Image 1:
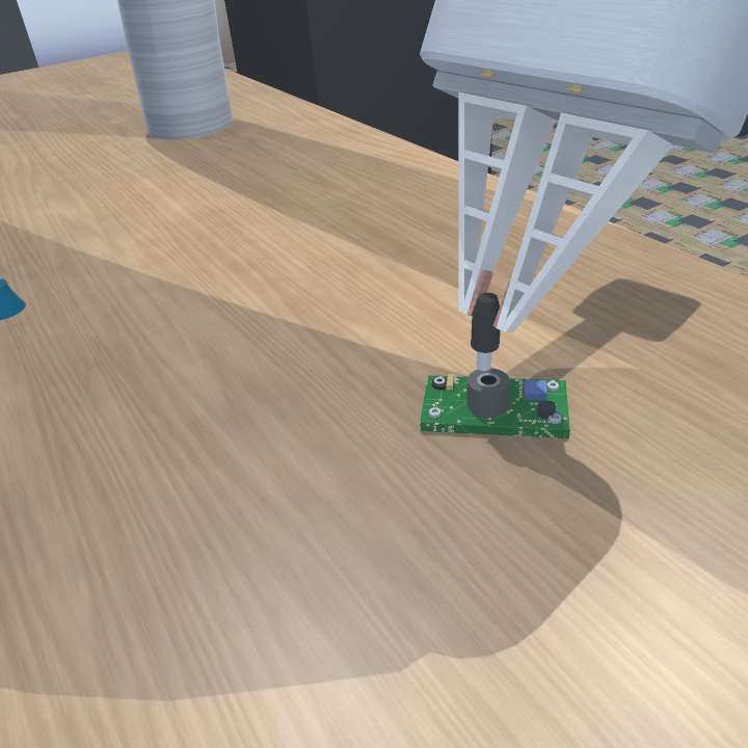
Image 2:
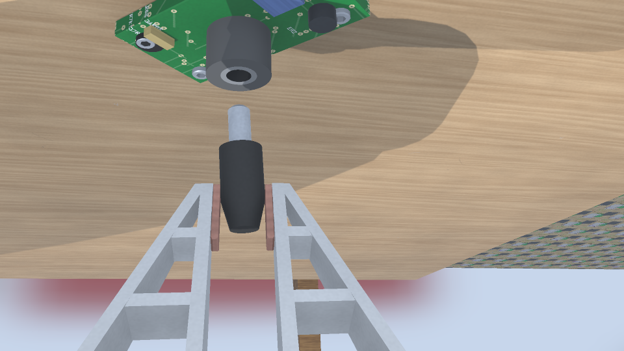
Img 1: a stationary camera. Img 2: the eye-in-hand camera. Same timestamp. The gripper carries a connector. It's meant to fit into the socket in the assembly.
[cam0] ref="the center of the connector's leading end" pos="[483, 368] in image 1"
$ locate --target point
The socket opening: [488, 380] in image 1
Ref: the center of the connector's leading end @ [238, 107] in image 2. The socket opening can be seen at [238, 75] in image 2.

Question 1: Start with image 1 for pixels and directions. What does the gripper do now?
Shift the connector 2 mm to the right and 2 mm away from the viewer. Then guide it straight in.
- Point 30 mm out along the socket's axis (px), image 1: [490, 314]
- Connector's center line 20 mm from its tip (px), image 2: [242, 182]
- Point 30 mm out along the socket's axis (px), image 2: [238, 189]
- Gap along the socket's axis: 7 mm
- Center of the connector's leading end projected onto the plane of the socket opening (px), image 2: [238, 81]
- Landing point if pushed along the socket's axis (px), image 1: [483, 383]
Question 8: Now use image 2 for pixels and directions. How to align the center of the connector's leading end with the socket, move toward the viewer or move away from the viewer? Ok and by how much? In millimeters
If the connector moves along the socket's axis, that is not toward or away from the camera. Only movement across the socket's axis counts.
3 mm toward
